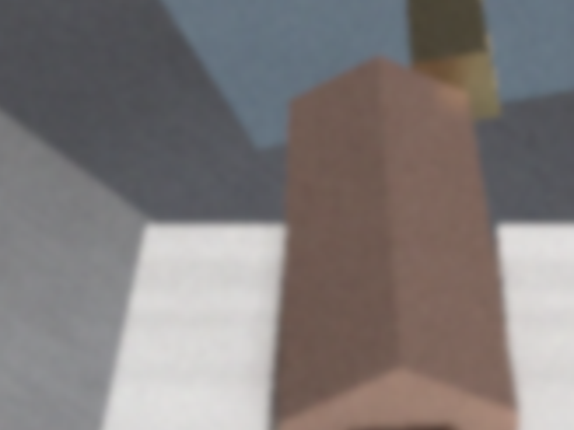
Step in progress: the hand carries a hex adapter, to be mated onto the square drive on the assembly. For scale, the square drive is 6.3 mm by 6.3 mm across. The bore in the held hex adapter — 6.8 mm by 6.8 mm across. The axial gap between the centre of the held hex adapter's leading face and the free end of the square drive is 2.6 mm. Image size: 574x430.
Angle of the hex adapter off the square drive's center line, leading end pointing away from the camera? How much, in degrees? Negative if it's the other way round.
0.5
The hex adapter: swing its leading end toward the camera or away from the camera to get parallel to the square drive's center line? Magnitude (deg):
Toward, 0.5°
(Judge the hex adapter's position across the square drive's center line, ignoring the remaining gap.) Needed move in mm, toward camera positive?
1.9 mm
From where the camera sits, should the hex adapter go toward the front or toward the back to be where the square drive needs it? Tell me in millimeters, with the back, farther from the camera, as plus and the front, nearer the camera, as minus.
-1.9 mm
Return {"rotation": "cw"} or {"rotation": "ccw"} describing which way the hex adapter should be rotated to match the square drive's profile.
{"rotation": "ccw"}
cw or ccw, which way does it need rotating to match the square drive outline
ccw
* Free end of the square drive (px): (455, 90)
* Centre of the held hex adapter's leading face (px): (378, 136)
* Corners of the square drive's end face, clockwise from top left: (408, 64), (489, 51), (501, 115), (423, 129)
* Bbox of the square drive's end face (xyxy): [408, 51, 501, 129]
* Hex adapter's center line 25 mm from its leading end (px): (395, 396)
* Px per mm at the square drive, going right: 12.8
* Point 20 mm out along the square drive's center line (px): (476, 278)
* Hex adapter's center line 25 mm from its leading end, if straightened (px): (385, 399)
